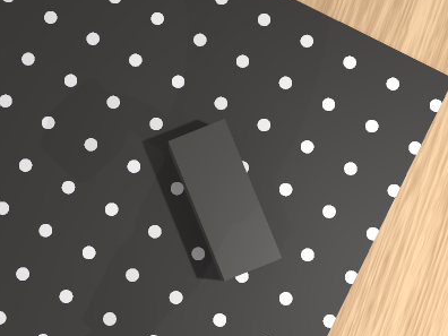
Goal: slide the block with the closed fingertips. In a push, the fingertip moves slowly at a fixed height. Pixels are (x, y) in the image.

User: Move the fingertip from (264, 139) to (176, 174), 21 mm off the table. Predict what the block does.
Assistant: It slides, and turns counterclockwise by about 50° (seen from above).
